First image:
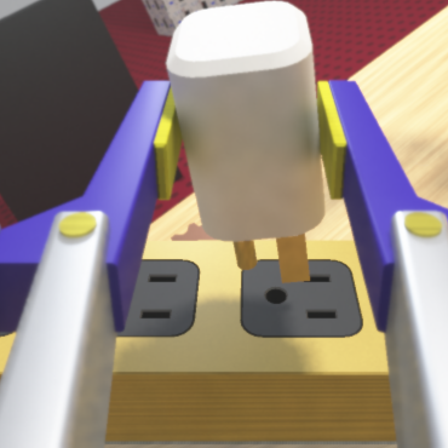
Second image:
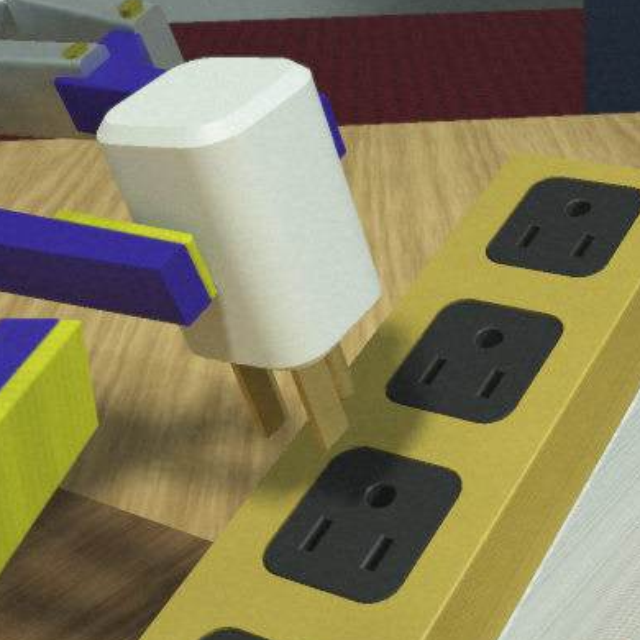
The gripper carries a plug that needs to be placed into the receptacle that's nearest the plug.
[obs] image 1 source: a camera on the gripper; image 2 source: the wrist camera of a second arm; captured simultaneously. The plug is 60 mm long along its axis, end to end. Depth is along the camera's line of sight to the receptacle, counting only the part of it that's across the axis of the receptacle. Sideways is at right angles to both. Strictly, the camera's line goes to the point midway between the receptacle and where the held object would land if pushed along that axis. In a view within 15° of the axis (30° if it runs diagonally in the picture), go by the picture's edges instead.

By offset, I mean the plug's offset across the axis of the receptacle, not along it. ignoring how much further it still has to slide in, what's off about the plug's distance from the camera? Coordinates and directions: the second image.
it's too far
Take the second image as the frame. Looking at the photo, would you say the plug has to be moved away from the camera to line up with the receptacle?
No
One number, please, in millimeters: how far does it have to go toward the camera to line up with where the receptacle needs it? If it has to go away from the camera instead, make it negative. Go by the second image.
+10.2 mm
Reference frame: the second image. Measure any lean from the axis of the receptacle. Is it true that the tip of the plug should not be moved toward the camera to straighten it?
Yes
